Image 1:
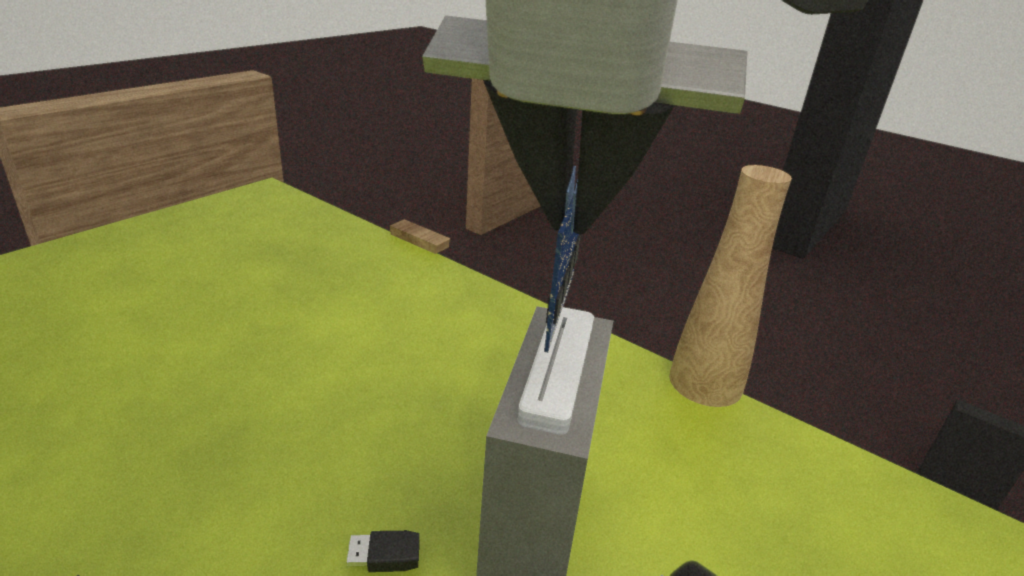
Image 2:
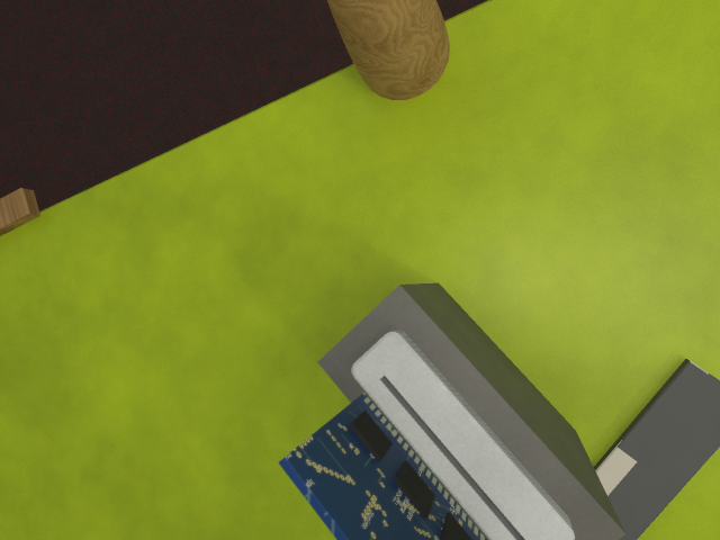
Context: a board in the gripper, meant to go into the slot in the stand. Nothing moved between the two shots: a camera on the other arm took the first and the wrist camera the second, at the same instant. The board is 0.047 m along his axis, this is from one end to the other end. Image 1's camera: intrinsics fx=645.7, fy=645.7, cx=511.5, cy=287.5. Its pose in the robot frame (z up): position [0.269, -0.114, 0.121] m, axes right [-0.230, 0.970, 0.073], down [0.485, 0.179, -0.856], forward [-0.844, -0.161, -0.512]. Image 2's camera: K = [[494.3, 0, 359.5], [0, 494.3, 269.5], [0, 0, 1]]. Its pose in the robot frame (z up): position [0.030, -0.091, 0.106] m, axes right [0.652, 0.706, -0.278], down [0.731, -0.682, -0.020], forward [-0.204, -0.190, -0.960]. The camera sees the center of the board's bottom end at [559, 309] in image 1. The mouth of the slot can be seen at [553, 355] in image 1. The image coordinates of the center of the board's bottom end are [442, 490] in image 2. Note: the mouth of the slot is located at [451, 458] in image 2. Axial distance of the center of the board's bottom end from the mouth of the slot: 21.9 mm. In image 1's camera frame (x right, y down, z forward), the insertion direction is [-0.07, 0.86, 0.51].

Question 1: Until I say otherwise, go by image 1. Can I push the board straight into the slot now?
Yes. It's lined up and straight, so push it straight in.
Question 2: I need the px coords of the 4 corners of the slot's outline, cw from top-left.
[563, 317], [567, 318], [542, 400], [537, 399]
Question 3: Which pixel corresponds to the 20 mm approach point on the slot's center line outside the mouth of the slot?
[559, 313]
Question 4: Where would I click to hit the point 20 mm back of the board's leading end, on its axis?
[565, 264]
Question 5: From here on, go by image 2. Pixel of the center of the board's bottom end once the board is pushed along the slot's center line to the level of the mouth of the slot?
[451, 458]
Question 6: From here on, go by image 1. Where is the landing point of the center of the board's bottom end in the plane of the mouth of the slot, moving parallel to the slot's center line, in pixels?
[553, 355]
